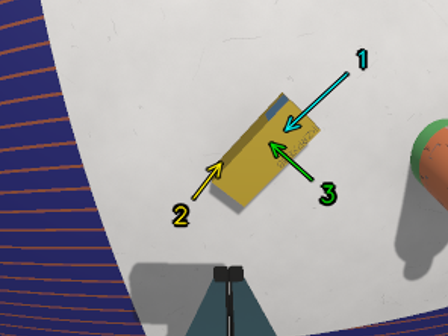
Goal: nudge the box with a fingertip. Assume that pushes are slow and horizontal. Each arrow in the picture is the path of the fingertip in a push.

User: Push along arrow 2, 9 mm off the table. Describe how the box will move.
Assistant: It slides, and turns clockwise by about 10° (seen from above).
